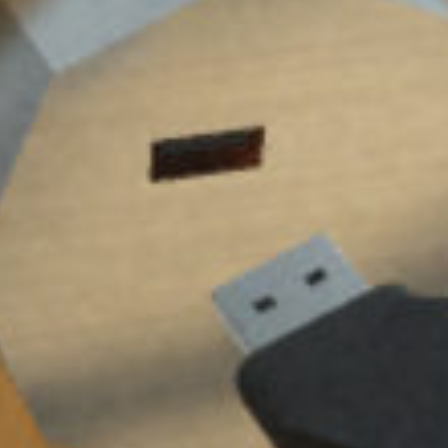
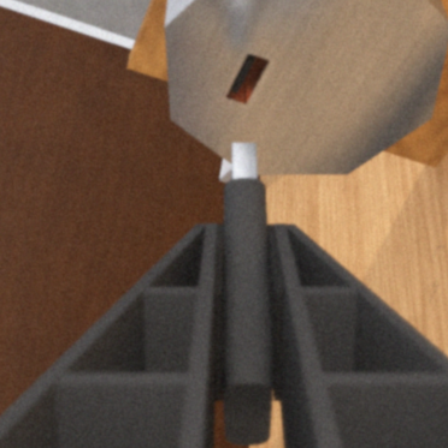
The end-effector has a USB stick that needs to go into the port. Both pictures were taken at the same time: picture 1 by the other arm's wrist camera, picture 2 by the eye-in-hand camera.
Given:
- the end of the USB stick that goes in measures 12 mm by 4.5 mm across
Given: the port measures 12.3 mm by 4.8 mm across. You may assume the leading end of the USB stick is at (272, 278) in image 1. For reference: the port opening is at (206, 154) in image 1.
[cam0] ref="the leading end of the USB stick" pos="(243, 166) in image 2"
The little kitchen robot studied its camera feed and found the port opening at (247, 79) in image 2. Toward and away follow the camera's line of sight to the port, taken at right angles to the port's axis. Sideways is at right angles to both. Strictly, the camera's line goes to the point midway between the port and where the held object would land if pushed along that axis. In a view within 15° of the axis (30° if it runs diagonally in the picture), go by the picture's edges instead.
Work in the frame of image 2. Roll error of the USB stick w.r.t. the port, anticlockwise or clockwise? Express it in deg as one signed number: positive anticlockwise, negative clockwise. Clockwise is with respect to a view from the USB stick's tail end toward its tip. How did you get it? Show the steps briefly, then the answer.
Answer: Across its tip, its midline runs from (231, 166) to (255, 166)
Matched to the port, that would run from (232, 163) to (254, 169)
So it's rolled about 23° anticlockwise
Answer: +23
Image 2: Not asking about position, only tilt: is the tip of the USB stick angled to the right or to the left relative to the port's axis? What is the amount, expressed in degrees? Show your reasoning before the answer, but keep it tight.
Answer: Tip at (243, 166)
50 mm back along its center line: (248, 413)
If it were straight, that would be at (250, 414)
The difference has a component of 2.5 px to the left
At about 7.34 px/mm, that's 2.5 / 7.34 = 0.3 mm
Its tail end leans asin(0.3 / 50) = 0° that way
Answer: 0 degrees
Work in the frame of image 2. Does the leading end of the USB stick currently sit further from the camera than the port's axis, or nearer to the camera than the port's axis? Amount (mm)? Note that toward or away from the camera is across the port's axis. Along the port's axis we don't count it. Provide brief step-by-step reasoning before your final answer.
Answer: Image 2: tip at (243, 166), port at (247, 79)
Image 1: tip at (272, 278), port at (206, 154)
Let g be the gap along the axis, d the offset away from image 2's camera, and s the offset to the right in image 2
s ≈ -1.3 mm
In image 2 it looks 16.3 mm out along the axis: 0.59 g + 0.81 d + 0.01 s = 16.3
In image 1 it looks -2.3 mm across the axis (right is positive): -0.98 d - 0.2 s = -2.3
Solving: g = 24.1 mm, d = 2.6 mm
Answer: further, 2.6 mm
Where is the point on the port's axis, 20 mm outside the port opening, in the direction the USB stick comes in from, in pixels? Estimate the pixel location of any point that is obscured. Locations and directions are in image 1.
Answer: (284, 252)
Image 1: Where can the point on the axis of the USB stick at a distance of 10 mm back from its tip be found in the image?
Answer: (316, 333)
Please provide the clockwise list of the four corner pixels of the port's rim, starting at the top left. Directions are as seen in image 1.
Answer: (150, 140), (265, 125), (261, 167), (148, 183)
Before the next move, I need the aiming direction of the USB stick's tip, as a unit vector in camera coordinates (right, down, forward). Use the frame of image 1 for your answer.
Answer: [-0.36, -0.56, 0.74]
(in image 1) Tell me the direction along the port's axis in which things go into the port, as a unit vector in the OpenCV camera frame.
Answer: [-0.36, -0.57, 0.74]
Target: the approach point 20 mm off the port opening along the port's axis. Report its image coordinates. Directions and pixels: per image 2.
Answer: (249, 141)
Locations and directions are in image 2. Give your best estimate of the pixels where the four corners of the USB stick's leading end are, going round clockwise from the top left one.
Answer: (231, 142), (256, 142), (254, 189), (231, 189)
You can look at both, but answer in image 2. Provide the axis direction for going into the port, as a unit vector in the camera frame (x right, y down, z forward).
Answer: [-0.01, -0.65, 0.76]
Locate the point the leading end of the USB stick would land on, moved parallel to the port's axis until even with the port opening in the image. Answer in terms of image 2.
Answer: (241, 89)
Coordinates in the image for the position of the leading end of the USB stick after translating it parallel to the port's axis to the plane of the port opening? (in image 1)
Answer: (180, 157)
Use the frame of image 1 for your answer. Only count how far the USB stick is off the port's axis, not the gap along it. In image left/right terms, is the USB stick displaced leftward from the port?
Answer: Yes
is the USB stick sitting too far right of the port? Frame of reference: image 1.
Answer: no
